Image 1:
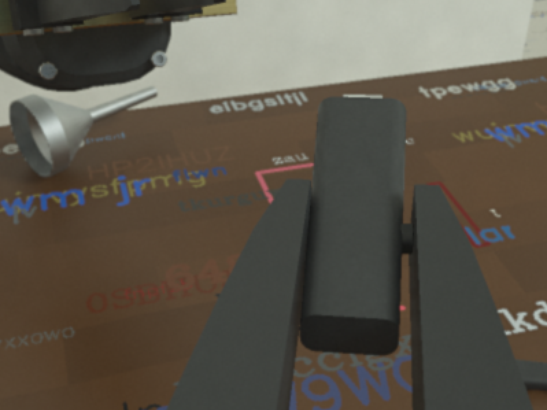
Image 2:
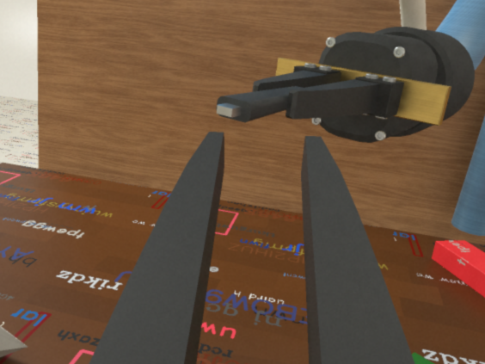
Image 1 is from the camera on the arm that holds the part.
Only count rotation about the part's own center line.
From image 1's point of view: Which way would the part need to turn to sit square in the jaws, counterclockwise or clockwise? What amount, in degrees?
0°
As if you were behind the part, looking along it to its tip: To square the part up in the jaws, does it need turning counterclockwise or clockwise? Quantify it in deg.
0°
